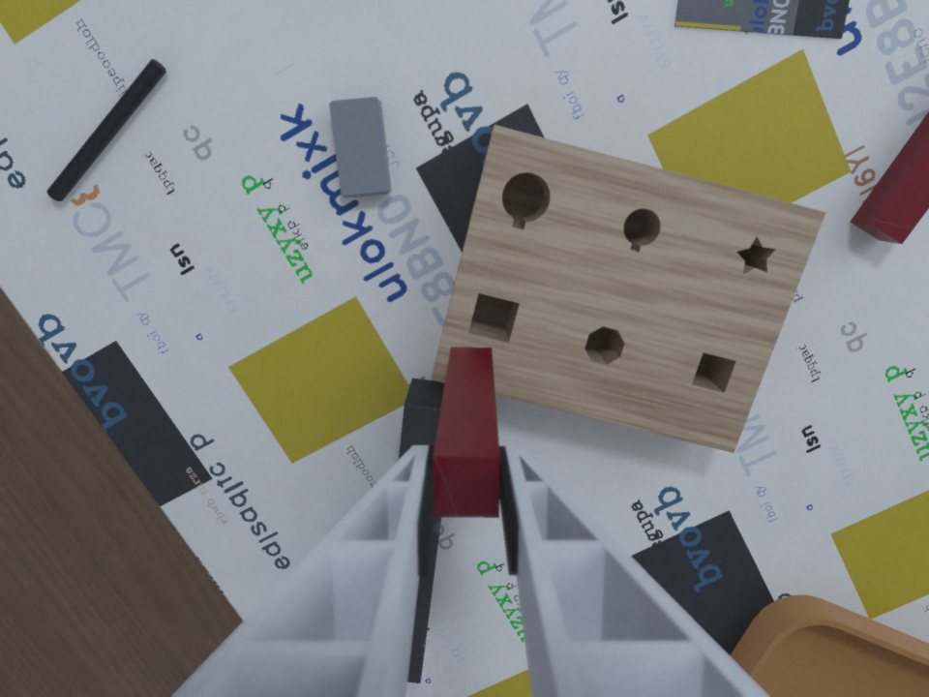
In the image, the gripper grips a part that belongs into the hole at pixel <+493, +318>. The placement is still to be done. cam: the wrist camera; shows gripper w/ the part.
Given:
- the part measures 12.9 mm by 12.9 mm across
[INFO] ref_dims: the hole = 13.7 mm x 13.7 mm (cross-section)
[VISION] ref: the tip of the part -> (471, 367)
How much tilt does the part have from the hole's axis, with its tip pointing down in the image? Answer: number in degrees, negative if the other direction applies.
0
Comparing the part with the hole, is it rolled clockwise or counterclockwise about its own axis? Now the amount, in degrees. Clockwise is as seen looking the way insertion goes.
counterclockwise, 14 degrees
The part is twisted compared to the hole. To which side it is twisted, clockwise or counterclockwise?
Counterclockwise
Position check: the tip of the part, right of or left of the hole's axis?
left
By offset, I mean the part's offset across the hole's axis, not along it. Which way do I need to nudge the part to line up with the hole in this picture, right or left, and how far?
Right, 7.3 mm
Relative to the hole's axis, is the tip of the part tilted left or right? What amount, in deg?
0 degrees
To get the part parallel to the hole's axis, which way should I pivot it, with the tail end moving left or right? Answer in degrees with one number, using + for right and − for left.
0
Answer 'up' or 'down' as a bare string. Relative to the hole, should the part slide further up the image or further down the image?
up
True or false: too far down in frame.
True
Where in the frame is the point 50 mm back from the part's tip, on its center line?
(468, 424)
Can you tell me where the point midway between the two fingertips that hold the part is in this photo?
(467, 465)
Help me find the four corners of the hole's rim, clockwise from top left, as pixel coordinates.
(478, 292), (519, 303), (508, 343), (468, 333)
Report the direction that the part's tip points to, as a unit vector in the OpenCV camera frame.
[0.02, -0.25, 0.97]
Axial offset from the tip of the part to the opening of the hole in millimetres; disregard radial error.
Hard to tell when looking along the axis: probably 0 to 14 mm. A look from the side would help.
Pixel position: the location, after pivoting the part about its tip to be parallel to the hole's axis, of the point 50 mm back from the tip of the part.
(470, 425)
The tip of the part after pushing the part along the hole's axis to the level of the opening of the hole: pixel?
(471, 357)
